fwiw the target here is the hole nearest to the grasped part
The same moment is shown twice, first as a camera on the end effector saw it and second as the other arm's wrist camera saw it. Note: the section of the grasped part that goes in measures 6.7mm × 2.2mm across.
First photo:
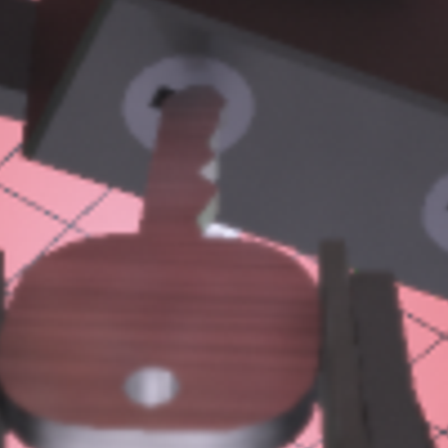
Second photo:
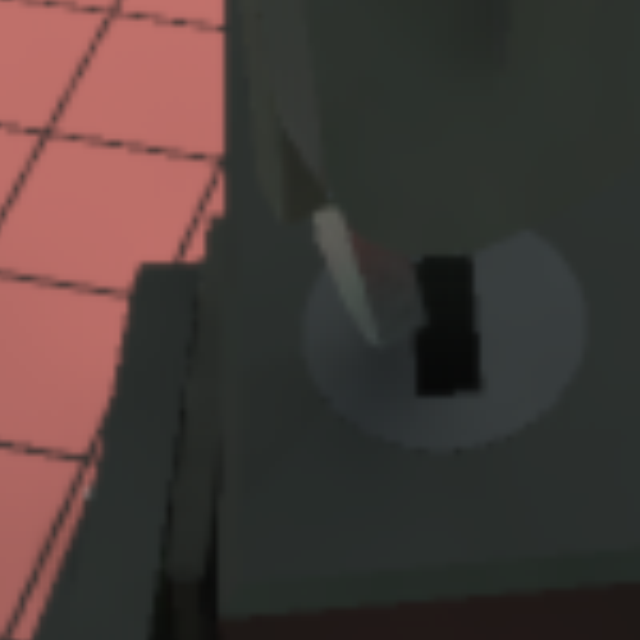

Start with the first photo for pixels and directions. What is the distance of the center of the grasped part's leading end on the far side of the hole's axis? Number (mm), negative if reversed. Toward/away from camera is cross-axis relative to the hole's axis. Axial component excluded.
-2.6
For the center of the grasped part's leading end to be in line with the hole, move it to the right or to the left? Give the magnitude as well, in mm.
Left, 1.3 mm
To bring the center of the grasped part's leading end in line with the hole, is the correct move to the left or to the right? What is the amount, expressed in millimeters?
Left, 1.3 mm
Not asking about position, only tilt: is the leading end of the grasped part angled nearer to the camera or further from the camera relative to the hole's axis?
Further
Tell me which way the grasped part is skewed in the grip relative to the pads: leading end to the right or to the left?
Right
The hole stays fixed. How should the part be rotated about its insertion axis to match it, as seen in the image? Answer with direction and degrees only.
clockwise 25.1 degrees
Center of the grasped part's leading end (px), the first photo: [201, 94]
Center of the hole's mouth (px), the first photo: [188, 107]
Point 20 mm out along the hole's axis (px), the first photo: [189, 255]
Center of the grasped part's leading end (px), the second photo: [378, 309]
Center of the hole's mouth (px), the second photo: [445, 324]
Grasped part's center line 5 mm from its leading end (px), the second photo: [361, 252]
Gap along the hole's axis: 1.4 mm
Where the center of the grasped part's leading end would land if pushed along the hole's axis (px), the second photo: [379, 329]
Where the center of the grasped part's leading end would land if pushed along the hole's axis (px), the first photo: [201, 85]
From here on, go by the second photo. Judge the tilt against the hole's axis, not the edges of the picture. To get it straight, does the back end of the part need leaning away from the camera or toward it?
Away from the camera
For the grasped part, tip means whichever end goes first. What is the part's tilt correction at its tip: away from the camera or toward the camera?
The tip needs 9.0° toward the camera.
